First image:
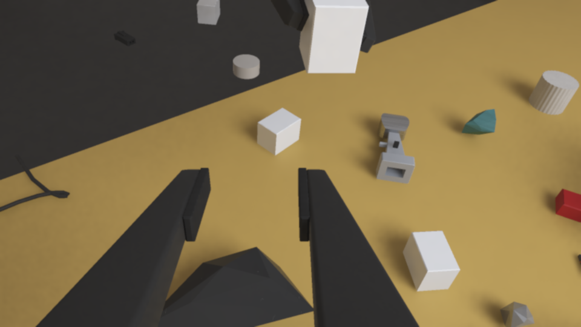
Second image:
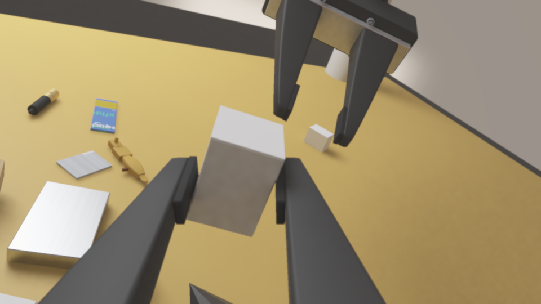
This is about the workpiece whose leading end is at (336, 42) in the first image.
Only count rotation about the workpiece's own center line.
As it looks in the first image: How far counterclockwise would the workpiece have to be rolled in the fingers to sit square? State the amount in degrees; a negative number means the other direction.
-19.1
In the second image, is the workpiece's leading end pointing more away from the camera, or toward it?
away
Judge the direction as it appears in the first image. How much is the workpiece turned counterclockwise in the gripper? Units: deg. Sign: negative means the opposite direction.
19.1
